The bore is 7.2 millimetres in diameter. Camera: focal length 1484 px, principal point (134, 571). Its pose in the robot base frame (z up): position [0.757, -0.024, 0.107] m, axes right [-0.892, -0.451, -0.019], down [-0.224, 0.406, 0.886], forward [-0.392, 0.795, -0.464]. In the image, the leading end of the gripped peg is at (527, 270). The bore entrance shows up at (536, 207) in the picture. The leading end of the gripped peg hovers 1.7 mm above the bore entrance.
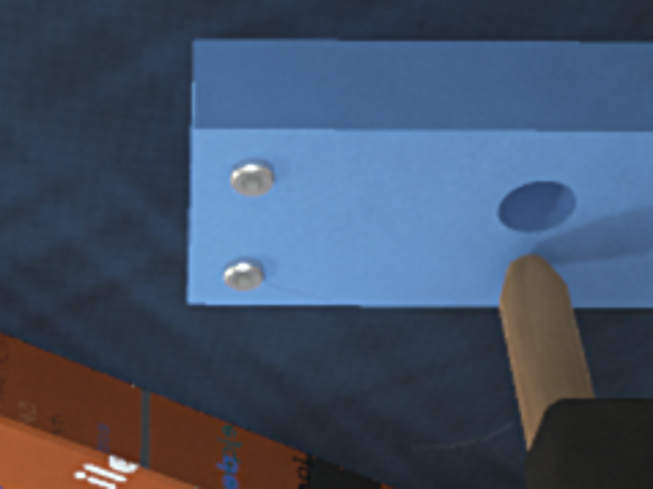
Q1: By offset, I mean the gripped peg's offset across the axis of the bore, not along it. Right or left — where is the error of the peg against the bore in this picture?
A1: Left

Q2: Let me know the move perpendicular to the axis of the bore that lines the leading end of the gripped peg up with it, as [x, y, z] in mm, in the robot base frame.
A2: [3.7, -6.1, 0.0]

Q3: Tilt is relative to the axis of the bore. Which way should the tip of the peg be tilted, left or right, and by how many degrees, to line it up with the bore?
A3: Right, 3 degrees

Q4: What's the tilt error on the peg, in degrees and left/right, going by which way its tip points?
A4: 3° left

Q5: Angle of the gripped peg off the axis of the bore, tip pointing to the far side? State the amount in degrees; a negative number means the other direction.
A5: +9

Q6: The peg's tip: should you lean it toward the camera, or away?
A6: toward

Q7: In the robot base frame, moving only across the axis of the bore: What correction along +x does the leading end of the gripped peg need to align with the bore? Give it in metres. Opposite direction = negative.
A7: +0.004

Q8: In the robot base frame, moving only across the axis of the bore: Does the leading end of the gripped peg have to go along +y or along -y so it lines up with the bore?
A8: -y

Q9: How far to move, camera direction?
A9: 7 mm toward the camera.

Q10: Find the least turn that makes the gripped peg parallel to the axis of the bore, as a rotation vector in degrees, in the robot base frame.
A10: [-9, -4, 0]

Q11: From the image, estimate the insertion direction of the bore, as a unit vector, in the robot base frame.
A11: [0.00, 0.00, -1.00]
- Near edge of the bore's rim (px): (533, 182)
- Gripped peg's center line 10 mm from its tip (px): (543, 342)
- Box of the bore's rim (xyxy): [497, 181, 576, 232]
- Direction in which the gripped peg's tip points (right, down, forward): [0.01, -0.79, 0.61]
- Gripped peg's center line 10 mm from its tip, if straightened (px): (538, 354)
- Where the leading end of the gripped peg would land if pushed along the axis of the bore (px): (525, 256)
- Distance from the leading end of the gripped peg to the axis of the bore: 0.007 m
